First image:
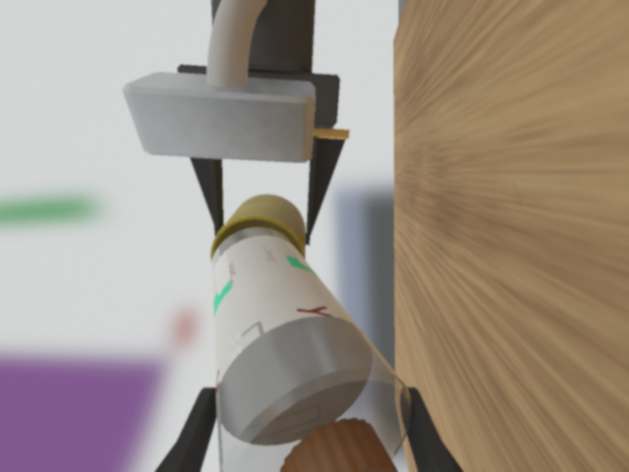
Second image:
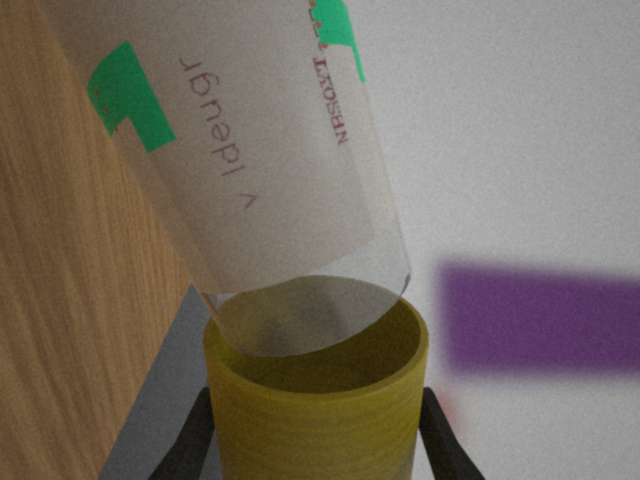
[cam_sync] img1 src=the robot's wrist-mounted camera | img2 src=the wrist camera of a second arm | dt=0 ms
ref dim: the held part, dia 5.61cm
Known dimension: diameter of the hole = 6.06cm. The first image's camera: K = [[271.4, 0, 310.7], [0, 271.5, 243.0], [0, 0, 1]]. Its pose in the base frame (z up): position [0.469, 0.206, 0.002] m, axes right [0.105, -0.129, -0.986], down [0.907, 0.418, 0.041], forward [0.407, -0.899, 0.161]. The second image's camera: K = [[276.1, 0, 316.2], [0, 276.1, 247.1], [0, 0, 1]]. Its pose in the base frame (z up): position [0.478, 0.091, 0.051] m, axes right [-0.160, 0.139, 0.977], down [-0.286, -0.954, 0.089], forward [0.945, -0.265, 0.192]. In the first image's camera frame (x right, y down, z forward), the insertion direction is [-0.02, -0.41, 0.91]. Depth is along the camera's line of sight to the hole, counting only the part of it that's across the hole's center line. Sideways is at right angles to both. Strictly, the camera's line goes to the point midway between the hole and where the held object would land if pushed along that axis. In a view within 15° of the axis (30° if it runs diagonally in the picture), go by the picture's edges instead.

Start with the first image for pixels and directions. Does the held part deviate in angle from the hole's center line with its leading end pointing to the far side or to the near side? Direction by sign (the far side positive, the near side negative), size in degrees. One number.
9
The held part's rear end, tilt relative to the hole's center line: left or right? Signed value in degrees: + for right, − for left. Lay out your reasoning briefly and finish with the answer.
Leading end at (256, 267)
50 mm back along its center line: (272, 310)
If it were straight, that would be at (238, 317)
The difference has a component of 29.8 px right
At about 2.05 px/mm, that's 29.8 / 2.05 = 14.5 mm
Its rear end leans asin(14.5 / 50) = 17° that way, so its leading end points left
=> 17
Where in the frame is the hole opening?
(258, 261)
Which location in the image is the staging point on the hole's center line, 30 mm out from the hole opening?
(249, 285)
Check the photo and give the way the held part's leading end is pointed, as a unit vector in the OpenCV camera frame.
[-0.34, -0.35, 0.87]
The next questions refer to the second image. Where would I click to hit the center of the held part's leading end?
(315, 289)
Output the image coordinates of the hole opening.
(316, 315)
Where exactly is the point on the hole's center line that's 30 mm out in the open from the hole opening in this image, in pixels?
(315, 218)
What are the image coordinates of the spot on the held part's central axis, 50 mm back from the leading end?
(246, 113)
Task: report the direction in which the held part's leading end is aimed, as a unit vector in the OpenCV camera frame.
[0.33, 0.89, 0.33]
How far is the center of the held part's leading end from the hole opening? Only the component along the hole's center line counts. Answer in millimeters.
8.6 mm
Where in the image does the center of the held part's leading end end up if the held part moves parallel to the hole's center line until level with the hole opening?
(316, 315)
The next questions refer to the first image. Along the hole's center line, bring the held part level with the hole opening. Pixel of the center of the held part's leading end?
(258, 261)
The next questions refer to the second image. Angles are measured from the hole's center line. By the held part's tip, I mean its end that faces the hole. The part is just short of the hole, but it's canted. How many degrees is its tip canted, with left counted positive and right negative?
-19°
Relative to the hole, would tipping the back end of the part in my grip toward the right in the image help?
Yes
